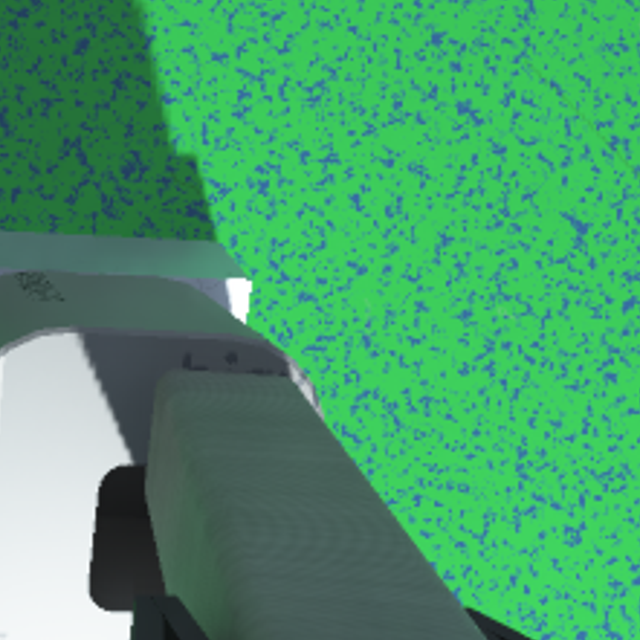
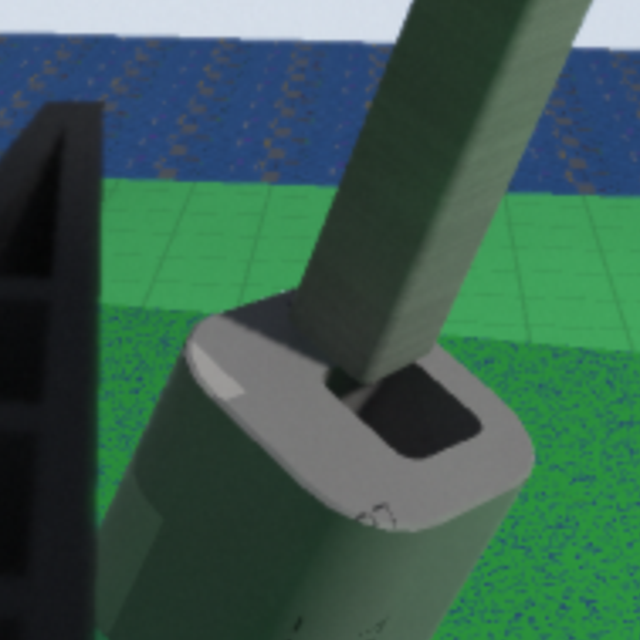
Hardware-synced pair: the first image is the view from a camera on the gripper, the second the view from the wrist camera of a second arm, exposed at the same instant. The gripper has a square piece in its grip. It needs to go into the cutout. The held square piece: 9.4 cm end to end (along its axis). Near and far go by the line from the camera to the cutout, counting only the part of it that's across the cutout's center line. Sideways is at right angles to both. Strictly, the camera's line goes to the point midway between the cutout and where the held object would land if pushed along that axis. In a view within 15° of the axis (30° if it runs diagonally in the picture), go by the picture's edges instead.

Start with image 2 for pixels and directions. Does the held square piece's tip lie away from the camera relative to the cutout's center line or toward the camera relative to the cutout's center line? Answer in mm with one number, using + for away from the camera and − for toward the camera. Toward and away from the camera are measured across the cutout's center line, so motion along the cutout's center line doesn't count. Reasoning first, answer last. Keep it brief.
Image 2: tip at (360, 331), cutout at (402, 402)
Image 1: tip at (220, 442), cutout at (169, 541)
Let g be the gap along the axis, d the offset away from image 2's camera, and s the offset to the right in image 2
s ≈ -9.4 mm
In image 2 it looks 5.7 mm out along the axis: 0.83 g + 0.55 d + 0.01 s = 5.7
In image 1 it looks 10.6 mm across the axis (right is positive): 0.98 d - 0.2 s = 10.6
Solving: g = 1.1 mm, d = 8.9 mm
Answer: 8.9

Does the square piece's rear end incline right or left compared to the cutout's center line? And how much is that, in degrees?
left, 3 deg

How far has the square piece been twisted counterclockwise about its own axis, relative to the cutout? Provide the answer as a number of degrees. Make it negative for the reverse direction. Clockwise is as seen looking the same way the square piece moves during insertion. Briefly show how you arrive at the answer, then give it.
Across its tip, its midline runs from (319, 296) to (401, 367)
Matched to the cutout, that would run from (320, 296) to (401, 368)
So it's rolled about 0°
Answer: 0

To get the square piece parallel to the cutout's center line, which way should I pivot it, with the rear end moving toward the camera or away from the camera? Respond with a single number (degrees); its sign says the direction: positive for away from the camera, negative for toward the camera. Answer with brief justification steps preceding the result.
Tip at (360, 331)
50 mm back along its center line: (487, 34)
If it were straight, that would be at (517, 27)
The difference has a component of 16.9 px toward the camera
At about 3.28 px/mm, that's 16.9 / 3.28 = 5.2 mm
Its rear end leans asin(5.2 / 50) = 6° that way, so its tip points away from the camera
Answer: 6
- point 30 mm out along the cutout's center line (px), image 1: (226, 633)
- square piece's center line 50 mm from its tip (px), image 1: (281, 580)
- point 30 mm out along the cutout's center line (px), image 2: (498, 226)
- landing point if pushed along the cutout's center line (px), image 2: (357, 337)
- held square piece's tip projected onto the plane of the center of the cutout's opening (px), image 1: (218, 440)
